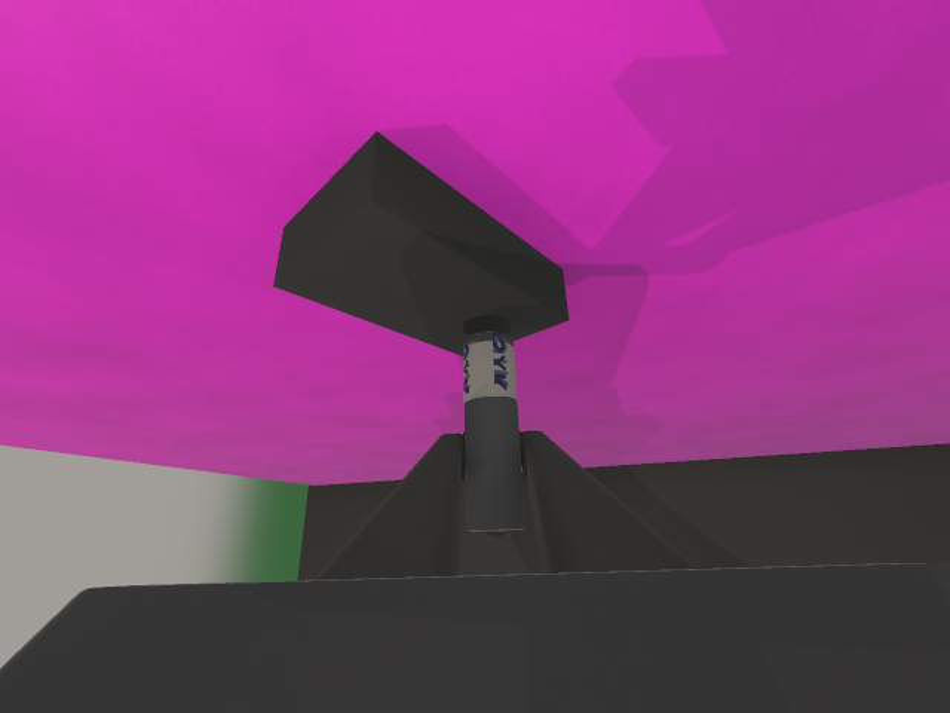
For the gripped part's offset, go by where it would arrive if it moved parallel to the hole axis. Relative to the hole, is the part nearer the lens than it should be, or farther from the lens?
Nearer

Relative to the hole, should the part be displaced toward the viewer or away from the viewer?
Away from the viewer
